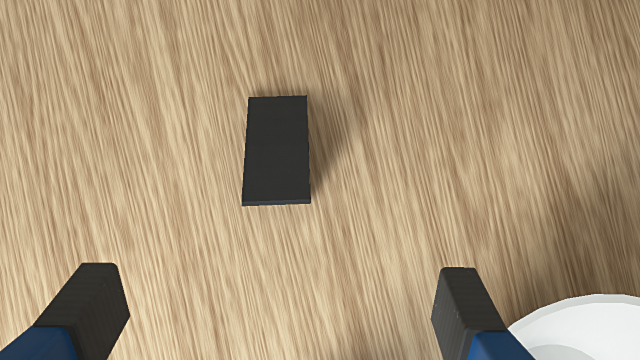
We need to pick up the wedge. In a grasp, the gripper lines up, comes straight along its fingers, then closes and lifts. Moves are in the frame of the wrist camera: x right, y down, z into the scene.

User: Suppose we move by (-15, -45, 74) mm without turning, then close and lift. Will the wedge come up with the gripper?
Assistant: Yes.

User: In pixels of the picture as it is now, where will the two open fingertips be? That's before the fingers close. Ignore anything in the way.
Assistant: (167, 157) and (362, 160)

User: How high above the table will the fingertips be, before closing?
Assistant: 11 mm
